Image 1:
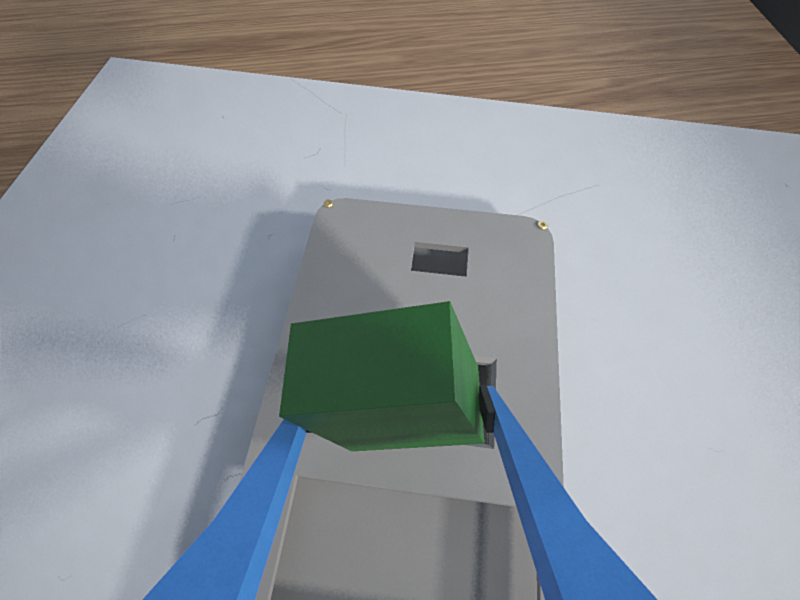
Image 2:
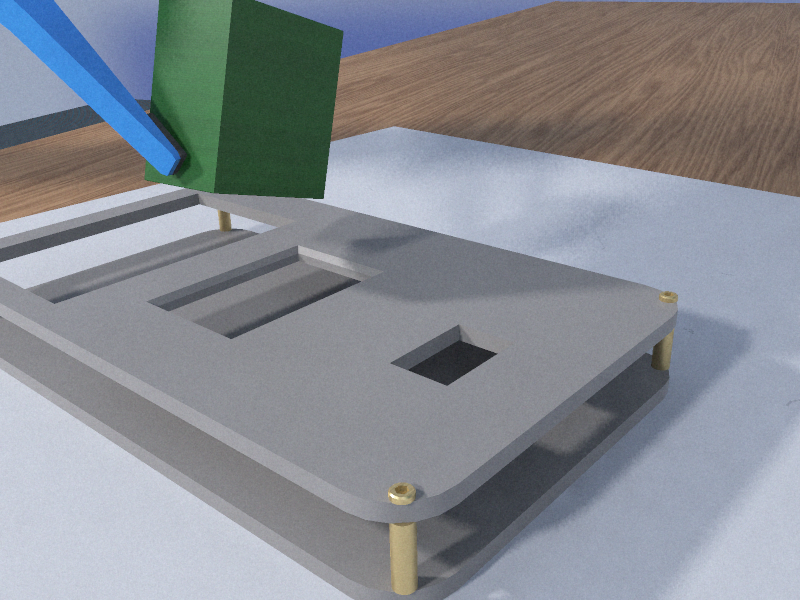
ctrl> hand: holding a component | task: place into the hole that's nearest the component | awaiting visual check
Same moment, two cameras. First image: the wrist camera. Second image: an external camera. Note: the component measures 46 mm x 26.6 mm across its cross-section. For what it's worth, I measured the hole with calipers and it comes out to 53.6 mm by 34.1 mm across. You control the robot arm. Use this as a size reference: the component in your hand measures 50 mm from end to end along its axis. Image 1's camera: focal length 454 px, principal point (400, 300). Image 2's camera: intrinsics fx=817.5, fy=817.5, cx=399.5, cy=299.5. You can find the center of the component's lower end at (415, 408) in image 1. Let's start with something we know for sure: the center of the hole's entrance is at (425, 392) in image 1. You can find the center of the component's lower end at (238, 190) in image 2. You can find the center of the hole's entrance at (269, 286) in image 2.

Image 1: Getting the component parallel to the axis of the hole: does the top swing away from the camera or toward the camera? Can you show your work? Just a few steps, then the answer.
Bottom at (415, 408)
30 mm back along its center line: (388, 382)
If it were straight, that would be at (418, 380)
The difference has a component of 4.5 px toward the camera
At about 3.29 px/mm, that's 4.5 / 3.29 = 1.4 mm
Its top leans asin(1.4 / 30) = 3° that way, so its bottom points away from the camera
Answer: Away
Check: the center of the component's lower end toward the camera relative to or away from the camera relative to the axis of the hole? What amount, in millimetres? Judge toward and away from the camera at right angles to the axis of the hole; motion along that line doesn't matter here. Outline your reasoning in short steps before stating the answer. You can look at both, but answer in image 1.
Image 1: bottom at (415, 408), hole at (425, 392)
Image 2: bottom at (238, 190), hole at (269, 286)
Let g be the gap along the axis, d the offset away from image 1's camera, and s the offset to the right in image 1
s ≈ -3.2 mm
In image 1 it looks -6.0 mm out along the axis: 0.3 g + 0.95 d + 0.03 s = -6.0
In image 2 it looks 28.4 mm out along the axis: 0.93 g - 0.3 d - 0.23 s = 28.4
Solving: g = 25.2 mm, d = -14.2 mm
Answer: 14.2 mm toward
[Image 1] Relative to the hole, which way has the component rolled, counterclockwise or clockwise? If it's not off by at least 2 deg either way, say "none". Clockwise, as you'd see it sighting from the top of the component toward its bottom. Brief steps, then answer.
Across its bottom, its midline runs from (353, 413) to (481, 403)
Matched to the hole, that would run from (354, 405) to (481, 412)
So it's rolled about 7° counterclockwise
Answer: Counterclockwise
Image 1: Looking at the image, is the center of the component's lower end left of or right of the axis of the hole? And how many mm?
3.2 mm left
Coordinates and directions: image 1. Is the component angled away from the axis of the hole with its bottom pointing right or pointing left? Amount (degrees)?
17 deg right
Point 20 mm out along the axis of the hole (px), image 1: (428, 376)
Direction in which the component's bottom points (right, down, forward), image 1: [0.29, 0.46, 0.84]
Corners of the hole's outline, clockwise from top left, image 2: (155, 301), (297, 247), (375, 271), (232, 334)
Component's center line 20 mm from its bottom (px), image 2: (245, 120)
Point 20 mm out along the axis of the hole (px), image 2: (262, 219)
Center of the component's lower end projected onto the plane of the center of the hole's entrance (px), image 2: (247, 271)
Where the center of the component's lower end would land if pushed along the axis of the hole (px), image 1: (413, 426)
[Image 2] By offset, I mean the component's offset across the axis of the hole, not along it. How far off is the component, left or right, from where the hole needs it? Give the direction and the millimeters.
5.9 mm left
